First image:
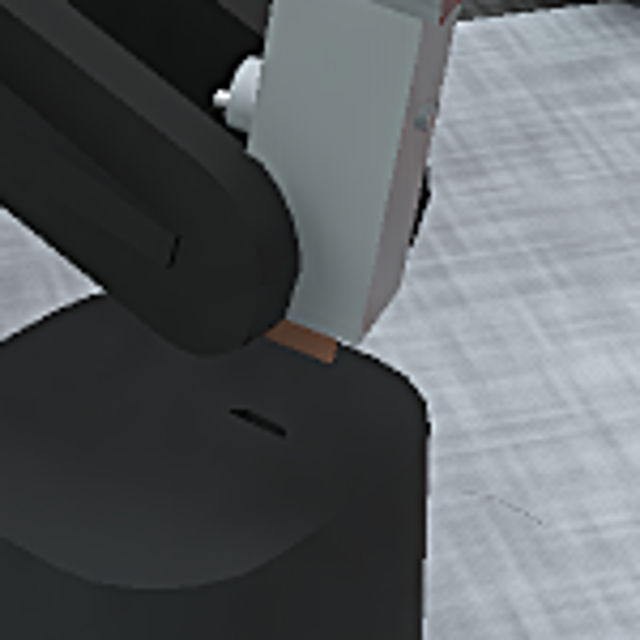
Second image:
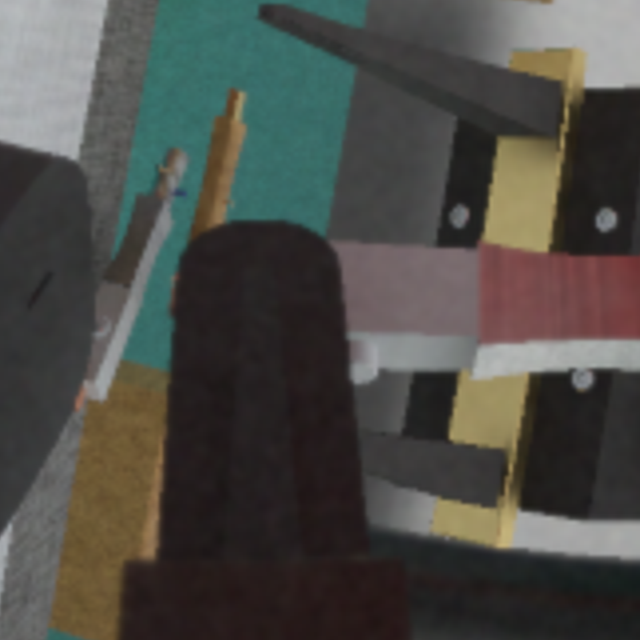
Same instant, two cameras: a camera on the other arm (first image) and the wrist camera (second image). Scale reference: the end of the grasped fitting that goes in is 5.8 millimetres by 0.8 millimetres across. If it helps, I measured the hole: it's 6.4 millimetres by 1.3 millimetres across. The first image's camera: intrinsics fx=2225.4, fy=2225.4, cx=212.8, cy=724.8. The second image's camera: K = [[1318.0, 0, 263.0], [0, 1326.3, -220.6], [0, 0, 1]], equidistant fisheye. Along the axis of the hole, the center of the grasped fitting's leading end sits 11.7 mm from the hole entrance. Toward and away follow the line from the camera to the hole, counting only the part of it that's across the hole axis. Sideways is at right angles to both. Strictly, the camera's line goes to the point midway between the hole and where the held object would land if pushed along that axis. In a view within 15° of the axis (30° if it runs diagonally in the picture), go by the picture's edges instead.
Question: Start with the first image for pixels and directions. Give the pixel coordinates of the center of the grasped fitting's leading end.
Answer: (300,348)
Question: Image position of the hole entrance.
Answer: (260,421)
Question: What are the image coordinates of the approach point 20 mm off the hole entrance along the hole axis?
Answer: (255,205)
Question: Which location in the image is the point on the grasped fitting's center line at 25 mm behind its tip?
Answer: (355,64)
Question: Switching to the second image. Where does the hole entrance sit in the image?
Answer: (40,288)
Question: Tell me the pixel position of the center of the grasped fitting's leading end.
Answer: (171,293)
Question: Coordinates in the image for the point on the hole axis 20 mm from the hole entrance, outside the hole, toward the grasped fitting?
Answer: (223,334)
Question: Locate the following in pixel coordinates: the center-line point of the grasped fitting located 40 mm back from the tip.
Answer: (546,312)
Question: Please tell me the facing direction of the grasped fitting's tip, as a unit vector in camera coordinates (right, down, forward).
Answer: [-1.00, -0.04, 0.09]
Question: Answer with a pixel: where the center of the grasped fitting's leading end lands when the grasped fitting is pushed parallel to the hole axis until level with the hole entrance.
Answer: (71,267)
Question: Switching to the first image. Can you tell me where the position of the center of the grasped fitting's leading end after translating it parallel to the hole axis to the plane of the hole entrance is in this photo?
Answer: (302,472)
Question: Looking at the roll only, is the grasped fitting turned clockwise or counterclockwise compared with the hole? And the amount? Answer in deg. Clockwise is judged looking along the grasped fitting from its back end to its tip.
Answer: counterclockwise, 18°
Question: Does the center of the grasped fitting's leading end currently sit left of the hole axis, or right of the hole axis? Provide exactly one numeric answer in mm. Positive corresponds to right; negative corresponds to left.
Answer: 3.3
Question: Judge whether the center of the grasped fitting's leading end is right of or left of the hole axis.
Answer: right
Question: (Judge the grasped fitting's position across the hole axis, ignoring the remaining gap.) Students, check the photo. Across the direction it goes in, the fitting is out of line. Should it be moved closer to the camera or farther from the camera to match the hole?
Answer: Farther
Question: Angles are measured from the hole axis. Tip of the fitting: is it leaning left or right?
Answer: Left.
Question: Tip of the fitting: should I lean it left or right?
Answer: Right.
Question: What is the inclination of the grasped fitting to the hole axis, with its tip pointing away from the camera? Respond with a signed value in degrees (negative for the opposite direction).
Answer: 7
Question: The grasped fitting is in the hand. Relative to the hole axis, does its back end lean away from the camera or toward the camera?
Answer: toward
